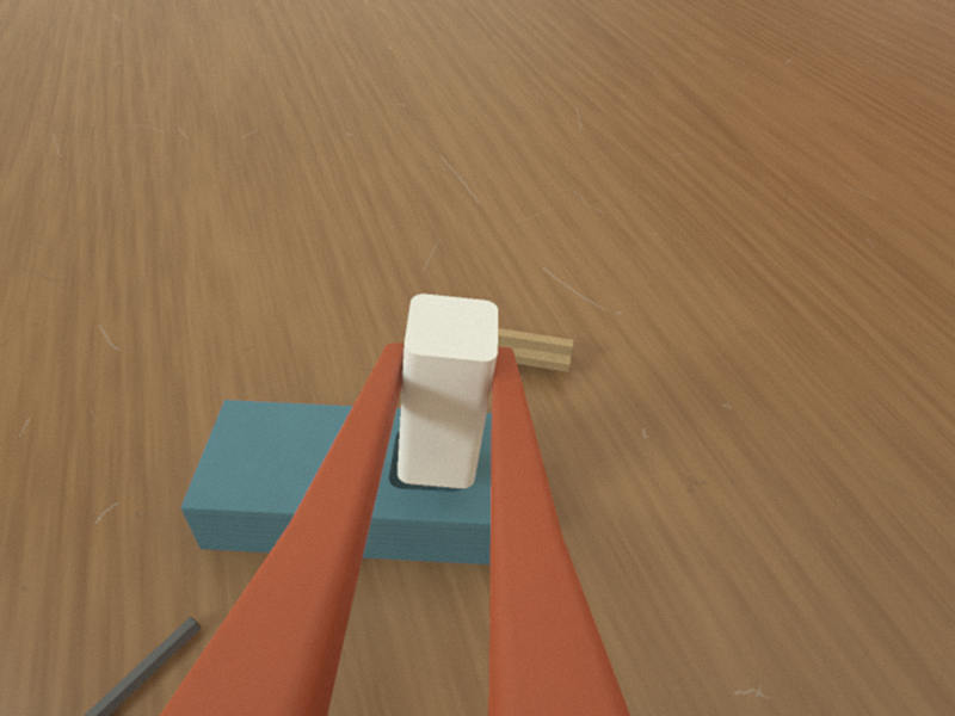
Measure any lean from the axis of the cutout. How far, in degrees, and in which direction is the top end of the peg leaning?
5° to the right
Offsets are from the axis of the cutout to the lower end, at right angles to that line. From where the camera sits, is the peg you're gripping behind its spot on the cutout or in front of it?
In front
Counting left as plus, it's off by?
-1.9 mm
